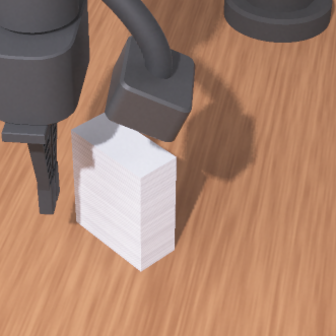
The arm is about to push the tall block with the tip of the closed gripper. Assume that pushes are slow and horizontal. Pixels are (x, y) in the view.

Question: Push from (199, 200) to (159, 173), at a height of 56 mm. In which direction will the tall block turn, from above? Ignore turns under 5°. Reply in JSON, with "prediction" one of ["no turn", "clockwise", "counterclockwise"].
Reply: {"prediction": "counterclockwise"}
